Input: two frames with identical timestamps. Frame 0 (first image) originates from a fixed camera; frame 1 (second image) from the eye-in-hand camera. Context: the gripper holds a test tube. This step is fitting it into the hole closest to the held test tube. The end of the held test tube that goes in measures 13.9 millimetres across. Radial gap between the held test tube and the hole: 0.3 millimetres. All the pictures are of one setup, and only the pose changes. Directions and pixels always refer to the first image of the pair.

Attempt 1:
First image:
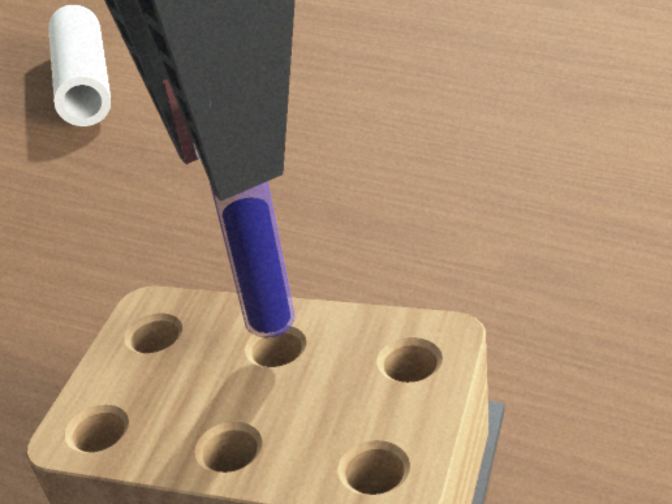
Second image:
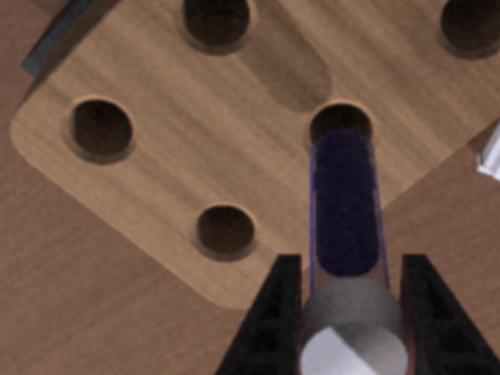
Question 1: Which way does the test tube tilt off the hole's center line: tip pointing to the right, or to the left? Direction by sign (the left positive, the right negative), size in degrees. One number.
0

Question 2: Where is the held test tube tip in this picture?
(270, 322)

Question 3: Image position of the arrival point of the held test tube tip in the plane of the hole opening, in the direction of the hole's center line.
(275, 345)

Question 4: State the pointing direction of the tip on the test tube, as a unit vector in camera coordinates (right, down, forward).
[0.16, 0.72, 0.68]

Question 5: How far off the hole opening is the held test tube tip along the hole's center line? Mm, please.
8.7 mm

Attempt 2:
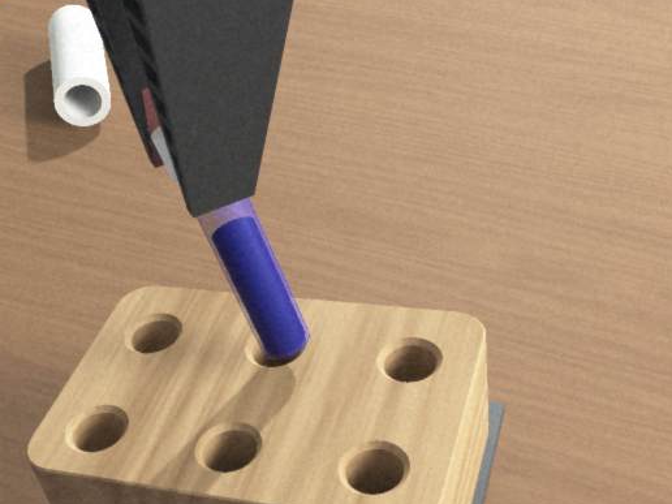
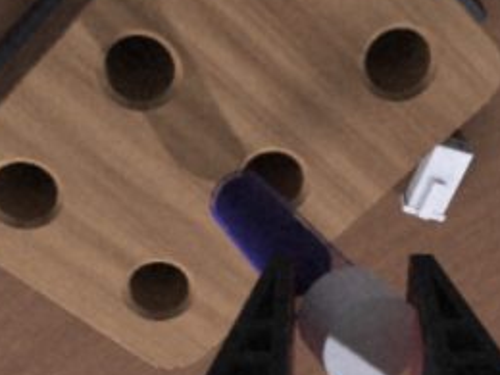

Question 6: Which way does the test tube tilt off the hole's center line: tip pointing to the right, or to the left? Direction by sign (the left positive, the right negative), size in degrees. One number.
-11

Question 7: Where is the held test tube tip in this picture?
(287, 345)

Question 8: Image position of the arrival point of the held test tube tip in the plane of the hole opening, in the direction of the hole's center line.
(290, 360)

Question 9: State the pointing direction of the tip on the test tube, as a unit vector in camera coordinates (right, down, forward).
[0.37, 0.78, 0.50]

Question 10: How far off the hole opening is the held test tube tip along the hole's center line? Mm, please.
5.5 mm
